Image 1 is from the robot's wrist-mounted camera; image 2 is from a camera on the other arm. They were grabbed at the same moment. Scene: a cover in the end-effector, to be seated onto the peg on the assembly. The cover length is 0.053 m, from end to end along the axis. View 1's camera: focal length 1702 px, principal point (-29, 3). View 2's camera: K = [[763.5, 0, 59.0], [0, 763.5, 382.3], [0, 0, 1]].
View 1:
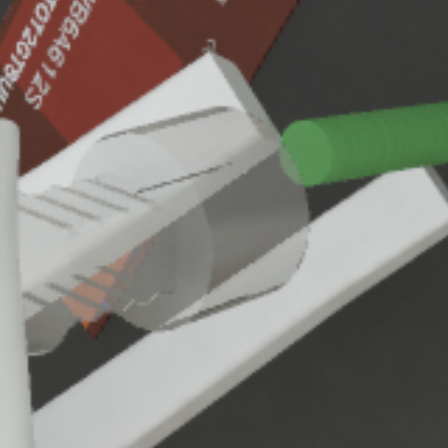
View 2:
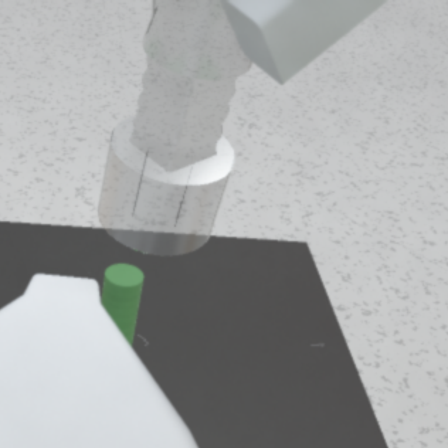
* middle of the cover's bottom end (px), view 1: (236, 200)
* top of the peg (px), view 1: (305, 153)
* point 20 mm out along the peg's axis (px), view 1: (152, 175)
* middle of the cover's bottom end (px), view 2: (154, 218)
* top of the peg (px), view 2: (124, 274)
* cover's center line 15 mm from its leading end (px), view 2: (178, 123)
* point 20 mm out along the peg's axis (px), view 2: (143, 151)
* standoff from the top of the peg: 11 mm
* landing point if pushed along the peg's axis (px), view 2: (143, 280)
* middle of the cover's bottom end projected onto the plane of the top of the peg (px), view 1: (314, 187)
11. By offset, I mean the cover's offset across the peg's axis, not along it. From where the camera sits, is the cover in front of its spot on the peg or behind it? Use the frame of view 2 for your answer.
in front
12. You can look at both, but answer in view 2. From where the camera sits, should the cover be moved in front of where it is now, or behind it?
behind
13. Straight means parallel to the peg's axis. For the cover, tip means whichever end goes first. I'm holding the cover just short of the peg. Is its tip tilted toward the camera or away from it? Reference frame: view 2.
Away from the camera.
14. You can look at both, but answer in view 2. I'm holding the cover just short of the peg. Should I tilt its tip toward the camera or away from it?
Toward the camera.
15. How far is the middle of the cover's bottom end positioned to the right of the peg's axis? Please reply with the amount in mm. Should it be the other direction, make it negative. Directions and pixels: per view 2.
3
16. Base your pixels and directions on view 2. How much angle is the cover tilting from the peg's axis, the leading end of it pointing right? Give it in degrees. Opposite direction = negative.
-4
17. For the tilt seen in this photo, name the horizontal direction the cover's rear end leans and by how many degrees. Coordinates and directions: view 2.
Right, 4°
